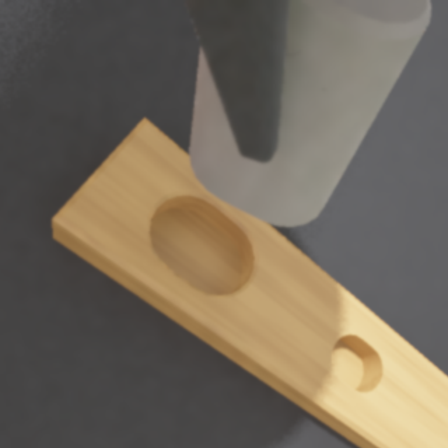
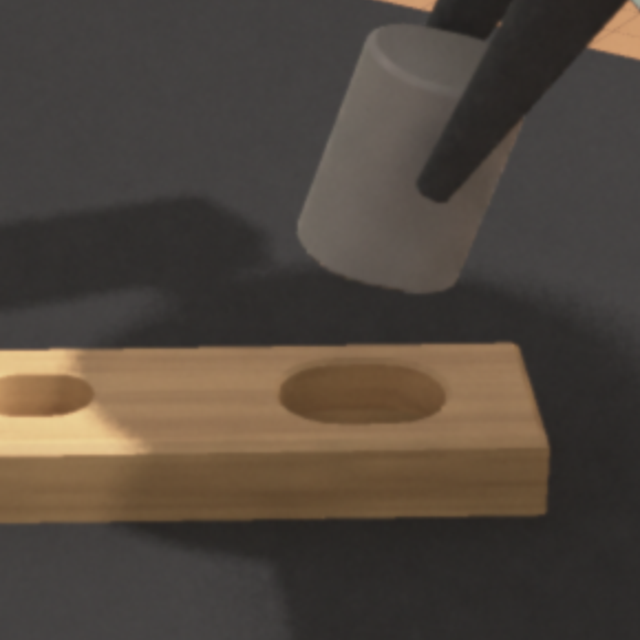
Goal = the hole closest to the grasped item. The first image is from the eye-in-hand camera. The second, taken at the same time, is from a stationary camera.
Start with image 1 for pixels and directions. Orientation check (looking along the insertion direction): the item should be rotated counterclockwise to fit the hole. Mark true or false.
False
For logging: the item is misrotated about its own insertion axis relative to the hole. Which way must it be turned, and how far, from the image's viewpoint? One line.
clockwise 5 degrees
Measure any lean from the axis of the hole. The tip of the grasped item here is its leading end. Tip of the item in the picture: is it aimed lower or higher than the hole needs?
lower
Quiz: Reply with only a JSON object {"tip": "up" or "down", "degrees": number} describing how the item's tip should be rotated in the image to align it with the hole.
{"tip": "up", "degrees": 14}
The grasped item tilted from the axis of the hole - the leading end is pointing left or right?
Right
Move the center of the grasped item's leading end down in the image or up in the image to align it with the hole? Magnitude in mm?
Down, 6.1 mm
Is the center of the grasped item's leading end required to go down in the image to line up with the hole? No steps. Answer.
Yes
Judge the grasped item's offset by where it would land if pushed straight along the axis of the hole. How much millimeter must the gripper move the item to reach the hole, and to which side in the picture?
2.2 mm to the left
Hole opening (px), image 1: [206, 244]
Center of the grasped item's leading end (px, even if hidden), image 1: [259, 177]
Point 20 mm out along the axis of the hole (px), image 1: [230, 220]
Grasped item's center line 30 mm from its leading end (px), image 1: [302, 45]
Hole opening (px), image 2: [362, 390]
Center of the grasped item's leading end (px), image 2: [375, 255]
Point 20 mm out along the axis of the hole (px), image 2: [364, 297]
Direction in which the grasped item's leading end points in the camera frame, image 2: [-0.28, 0.83, 0.48]
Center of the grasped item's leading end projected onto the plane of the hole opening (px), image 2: [371, 406]
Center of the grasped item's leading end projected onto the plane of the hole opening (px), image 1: [214, 225]
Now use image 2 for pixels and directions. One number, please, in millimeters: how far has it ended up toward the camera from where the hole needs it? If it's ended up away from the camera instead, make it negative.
+6.2 mm
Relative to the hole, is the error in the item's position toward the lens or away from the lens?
Toward the lens
